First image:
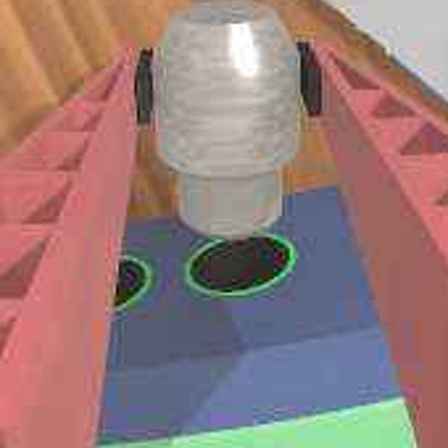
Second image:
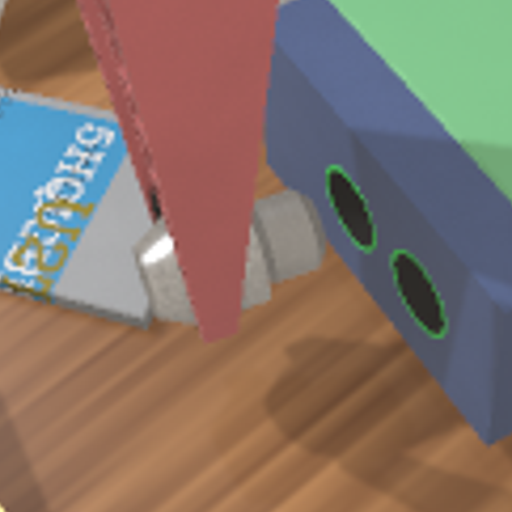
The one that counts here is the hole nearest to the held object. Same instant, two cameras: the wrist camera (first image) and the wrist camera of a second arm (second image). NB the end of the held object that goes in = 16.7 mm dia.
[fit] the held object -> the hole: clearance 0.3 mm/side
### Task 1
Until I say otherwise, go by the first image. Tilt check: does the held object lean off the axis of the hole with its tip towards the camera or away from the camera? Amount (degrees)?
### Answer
1° away
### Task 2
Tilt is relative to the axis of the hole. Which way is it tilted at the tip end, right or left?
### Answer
left
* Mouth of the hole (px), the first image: (239, 262)
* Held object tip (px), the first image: (231, 222)
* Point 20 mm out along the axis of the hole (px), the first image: (217, 158)
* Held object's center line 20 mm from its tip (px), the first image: (227, 110)
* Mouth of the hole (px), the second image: (350, 208)
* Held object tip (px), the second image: (315, 225)
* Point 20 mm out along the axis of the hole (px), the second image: (264, 251)
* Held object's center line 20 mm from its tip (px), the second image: (221, 256)
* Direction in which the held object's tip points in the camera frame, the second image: [0.93, -0.33, 0.17]
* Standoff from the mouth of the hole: 8.1 mm
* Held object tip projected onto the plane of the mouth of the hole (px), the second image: (350, 208)
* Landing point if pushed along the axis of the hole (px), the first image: (240, 263)
